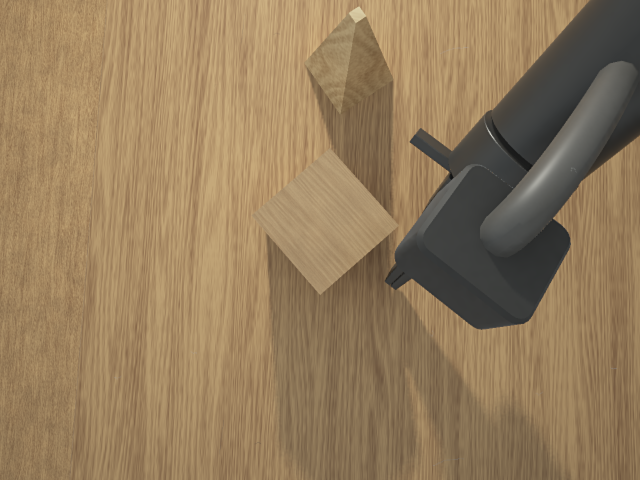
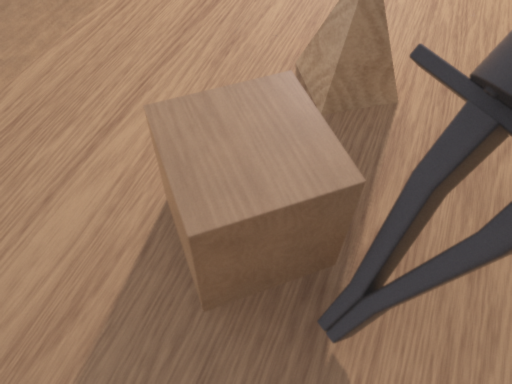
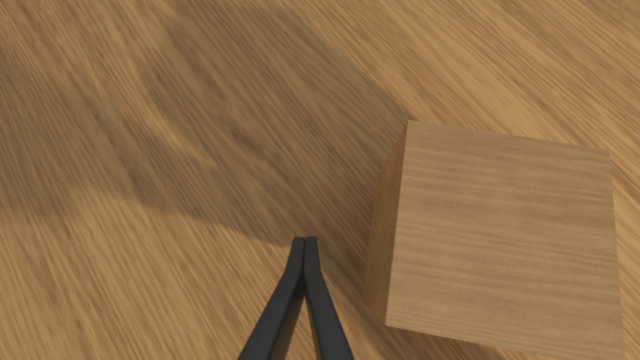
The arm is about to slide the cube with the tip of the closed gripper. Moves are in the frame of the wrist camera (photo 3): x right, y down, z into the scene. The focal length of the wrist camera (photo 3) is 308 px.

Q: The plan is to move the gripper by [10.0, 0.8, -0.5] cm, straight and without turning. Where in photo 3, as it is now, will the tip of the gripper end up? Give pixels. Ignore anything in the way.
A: [526, 271]

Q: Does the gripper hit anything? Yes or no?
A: Yes
